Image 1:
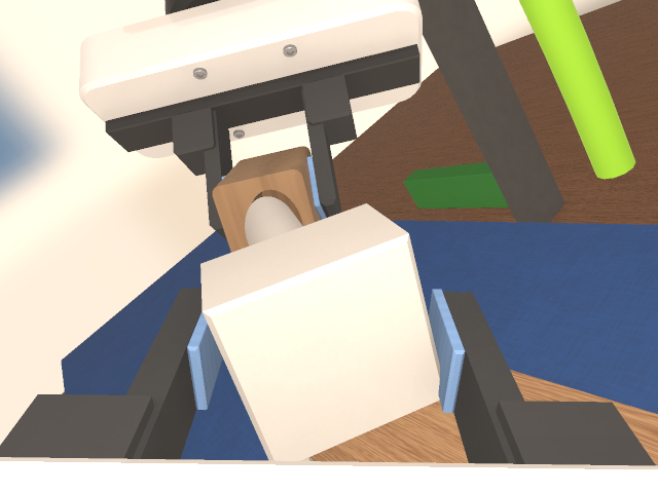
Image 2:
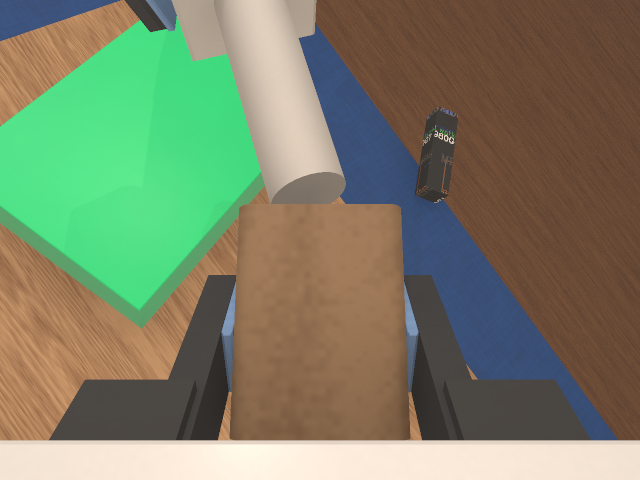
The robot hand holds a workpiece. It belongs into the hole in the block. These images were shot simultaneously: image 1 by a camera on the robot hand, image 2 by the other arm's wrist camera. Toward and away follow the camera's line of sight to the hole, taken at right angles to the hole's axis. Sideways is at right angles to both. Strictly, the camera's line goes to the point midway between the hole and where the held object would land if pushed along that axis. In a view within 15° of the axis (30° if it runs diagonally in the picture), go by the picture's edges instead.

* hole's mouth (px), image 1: (276, 226)
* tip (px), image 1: (273, 234)
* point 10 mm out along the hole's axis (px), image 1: (272, 237)
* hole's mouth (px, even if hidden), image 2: (308, 227)
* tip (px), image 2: (308, 196)
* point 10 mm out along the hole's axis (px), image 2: (308, 184)
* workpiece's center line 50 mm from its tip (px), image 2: (251, 10)
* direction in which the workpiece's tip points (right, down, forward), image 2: [0.29, 0.93, -0.23]
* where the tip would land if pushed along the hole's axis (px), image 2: (308, 227)
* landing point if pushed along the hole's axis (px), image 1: (276, 226)
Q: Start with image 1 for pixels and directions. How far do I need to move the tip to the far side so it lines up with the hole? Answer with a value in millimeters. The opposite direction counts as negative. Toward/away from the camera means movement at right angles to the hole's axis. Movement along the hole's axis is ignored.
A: 0.0
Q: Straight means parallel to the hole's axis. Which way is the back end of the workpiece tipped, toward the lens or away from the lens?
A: Toward the lens
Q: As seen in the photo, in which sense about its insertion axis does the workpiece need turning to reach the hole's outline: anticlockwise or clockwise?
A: clockwise
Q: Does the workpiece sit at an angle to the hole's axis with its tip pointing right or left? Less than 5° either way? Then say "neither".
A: left
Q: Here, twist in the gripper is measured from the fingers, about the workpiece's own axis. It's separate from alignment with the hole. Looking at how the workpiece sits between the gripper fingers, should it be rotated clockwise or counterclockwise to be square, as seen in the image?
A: Clockwise
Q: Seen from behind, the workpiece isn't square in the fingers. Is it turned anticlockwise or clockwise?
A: anticlockwise
